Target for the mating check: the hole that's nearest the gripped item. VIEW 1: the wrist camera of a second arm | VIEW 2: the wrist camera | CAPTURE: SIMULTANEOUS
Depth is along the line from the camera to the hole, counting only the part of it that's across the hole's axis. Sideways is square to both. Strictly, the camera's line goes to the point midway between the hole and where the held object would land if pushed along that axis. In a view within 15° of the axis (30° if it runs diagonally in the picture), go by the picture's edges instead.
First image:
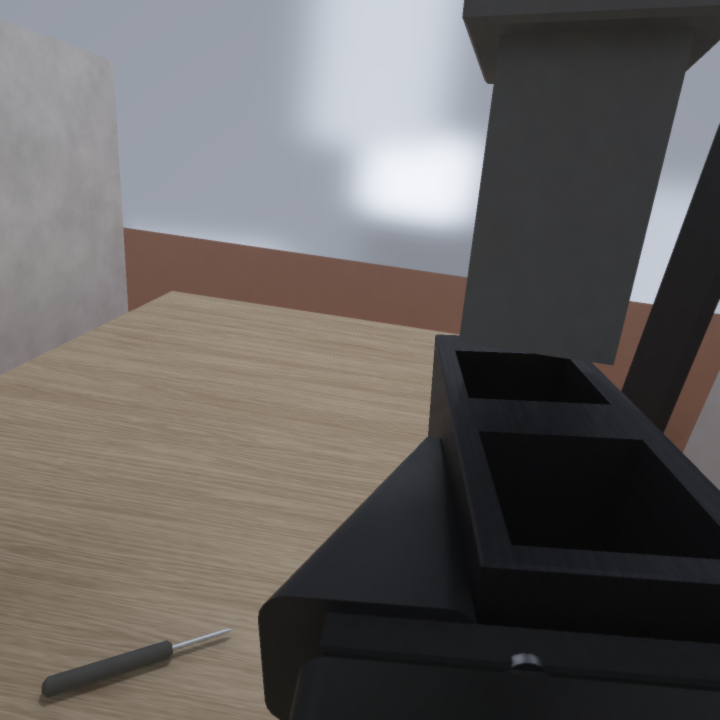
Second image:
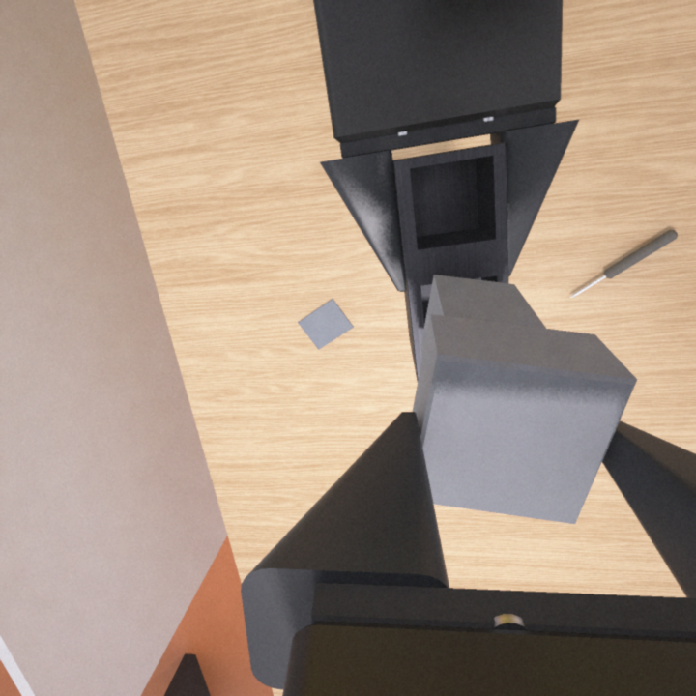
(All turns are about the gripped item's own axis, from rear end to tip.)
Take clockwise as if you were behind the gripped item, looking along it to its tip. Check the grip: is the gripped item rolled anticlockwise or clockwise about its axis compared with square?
clockwise
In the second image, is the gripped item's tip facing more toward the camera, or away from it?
away
